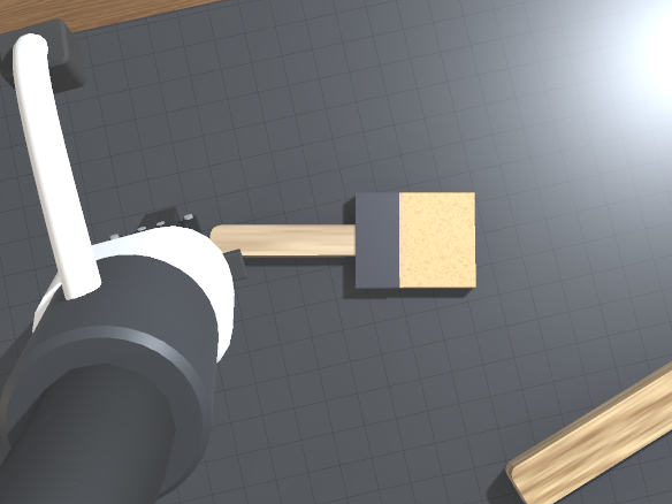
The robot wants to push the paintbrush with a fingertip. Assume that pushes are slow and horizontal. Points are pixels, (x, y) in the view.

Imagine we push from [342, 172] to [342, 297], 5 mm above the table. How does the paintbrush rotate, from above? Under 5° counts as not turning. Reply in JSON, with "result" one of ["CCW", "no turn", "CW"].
{"result": "CCW"}

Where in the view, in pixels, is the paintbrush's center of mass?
[370, 240]

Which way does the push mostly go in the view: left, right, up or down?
down
